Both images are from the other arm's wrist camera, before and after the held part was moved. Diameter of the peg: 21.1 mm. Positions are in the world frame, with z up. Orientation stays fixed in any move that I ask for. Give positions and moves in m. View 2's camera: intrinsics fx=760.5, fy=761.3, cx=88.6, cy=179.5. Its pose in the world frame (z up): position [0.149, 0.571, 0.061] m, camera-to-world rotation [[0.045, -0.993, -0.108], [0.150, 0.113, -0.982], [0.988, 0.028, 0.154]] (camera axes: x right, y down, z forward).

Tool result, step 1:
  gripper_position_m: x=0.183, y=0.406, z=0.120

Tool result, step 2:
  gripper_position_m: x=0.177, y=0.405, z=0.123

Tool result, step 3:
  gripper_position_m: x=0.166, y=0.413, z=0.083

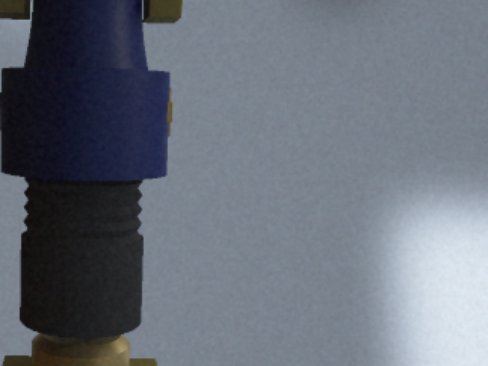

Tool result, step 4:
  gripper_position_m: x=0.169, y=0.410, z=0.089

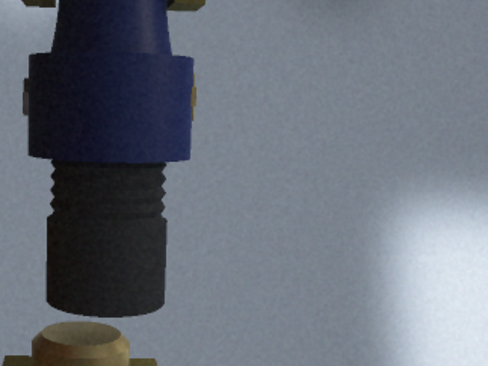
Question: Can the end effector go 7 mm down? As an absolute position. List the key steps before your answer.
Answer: Now at x=0.169, y=0.410, z=0.089
Move by x=0.000, y=0.000, z=-0.007
x: 0.169 + 0.000 = 0.169
y: 0.410 + 0.000 = 0.410
z: 0.089 - 0.007 = 0.082
So: x=0.169, y=0.410, z=0.082
